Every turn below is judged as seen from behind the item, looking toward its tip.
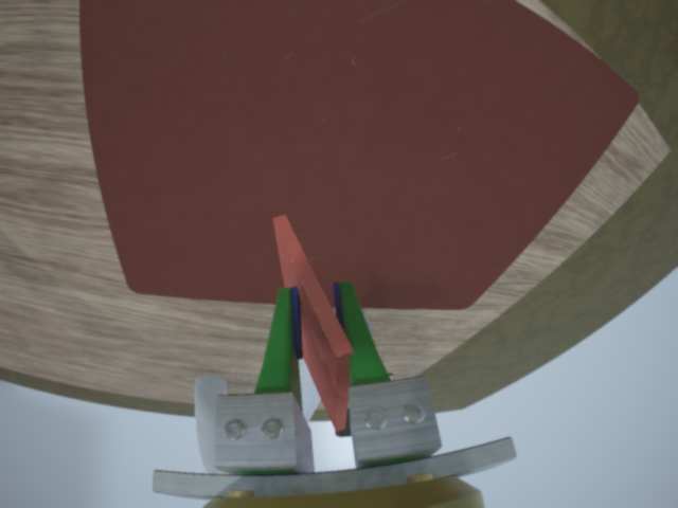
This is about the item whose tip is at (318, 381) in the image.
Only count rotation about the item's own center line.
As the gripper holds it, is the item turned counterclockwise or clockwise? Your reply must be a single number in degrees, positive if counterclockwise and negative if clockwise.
18
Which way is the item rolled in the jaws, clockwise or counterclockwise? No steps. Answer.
counterclockwise
